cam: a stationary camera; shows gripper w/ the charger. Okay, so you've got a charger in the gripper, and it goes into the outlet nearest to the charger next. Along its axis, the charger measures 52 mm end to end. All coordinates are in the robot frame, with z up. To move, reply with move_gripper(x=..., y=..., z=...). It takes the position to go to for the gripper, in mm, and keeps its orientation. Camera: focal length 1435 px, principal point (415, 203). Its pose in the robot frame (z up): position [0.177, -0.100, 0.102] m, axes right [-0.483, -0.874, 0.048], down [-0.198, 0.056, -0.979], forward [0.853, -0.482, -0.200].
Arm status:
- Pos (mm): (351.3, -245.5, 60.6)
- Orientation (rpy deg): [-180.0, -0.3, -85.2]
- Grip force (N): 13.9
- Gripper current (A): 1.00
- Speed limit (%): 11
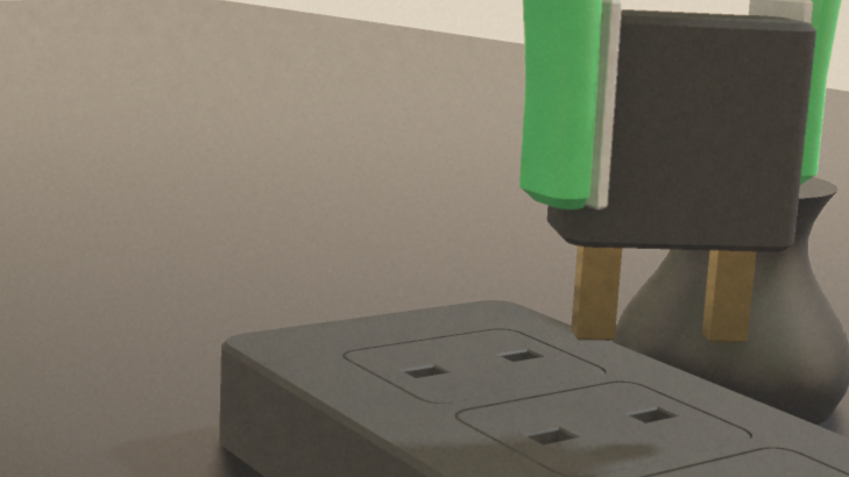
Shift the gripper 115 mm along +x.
move_gripper(x=466.3, y=-245.5, z=60.6)

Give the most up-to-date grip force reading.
13.9 N

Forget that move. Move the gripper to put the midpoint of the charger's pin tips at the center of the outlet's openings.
move_gripper(x=357.3, y=-240.1, z=44.5)
